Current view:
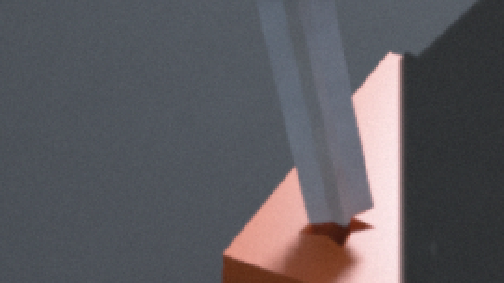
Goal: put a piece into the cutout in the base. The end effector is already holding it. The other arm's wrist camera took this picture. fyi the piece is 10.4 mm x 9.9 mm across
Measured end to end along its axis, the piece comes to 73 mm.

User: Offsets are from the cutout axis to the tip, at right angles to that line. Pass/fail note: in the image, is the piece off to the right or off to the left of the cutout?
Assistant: Off to the right
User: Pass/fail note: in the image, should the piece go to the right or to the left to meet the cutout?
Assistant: To the left
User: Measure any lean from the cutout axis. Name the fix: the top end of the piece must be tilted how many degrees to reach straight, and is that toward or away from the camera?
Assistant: 7.4 degrees toward the camera
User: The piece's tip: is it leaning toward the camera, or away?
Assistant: toward
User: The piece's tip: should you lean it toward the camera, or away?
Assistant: away
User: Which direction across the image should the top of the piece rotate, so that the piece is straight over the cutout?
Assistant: Right
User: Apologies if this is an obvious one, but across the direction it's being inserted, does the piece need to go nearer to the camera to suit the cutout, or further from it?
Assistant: further
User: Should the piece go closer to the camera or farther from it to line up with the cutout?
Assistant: Farther
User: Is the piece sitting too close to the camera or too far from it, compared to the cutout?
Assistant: Too close
